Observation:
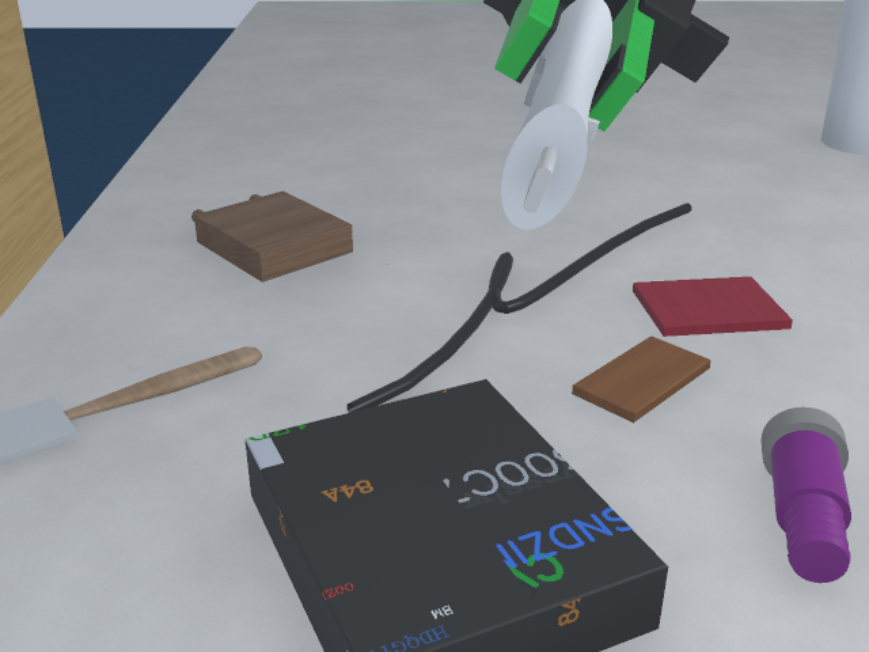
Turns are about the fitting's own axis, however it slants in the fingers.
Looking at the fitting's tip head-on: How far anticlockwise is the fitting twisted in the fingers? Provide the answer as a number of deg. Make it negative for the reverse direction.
12.8
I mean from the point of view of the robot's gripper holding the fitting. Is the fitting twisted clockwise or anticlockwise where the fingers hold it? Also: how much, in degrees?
12.8° clockwise
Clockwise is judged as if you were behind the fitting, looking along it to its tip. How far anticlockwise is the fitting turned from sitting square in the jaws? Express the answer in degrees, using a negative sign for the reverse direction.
-12.8
